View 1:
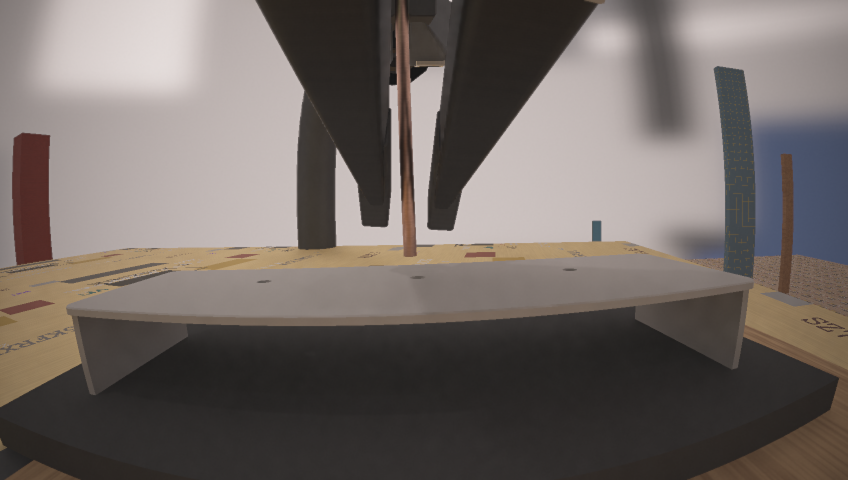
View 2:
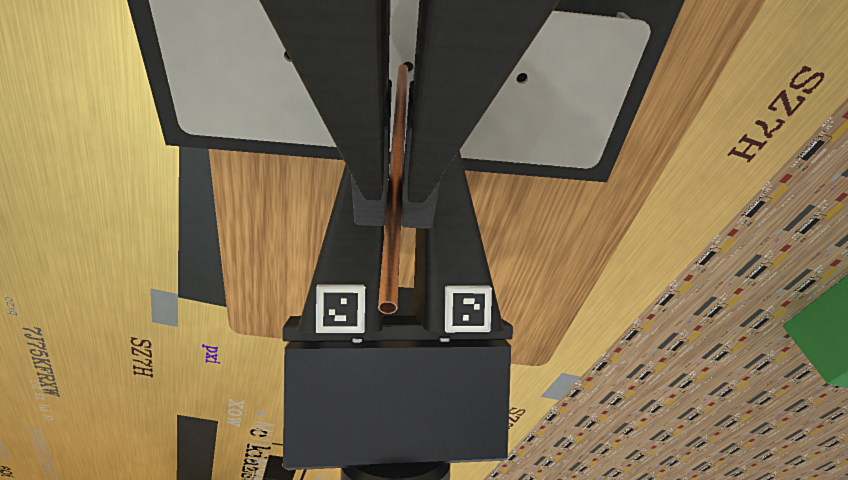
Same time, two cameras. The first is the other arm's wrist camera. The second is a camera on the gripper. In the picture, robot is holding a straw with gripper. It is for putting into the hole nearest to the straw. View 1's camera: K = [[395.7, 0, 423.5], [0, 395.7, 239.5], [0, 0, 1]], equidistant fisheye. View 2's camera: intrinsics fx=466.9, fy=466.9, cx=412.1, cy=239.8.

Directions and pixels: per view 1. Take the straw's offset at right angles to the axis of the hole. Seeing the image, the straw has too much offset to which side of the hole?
The left

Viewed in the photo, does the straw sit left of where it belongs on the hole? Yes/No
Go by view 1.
Yes

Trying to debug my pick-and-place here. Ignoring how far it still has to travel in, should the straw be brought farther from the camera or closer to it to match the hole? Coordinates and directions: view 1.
Closer

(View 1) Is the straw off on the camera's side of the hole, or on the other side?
the other side

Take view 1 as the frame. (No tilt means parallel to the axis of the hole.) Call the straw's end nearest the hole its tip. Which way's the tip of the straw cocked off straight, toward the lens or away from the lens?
Away

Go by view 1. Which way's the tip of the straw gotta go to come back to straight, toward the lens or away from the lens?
Toward

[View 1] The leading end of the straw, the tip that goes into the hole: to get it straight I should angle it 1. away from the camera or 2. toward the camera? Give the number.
2
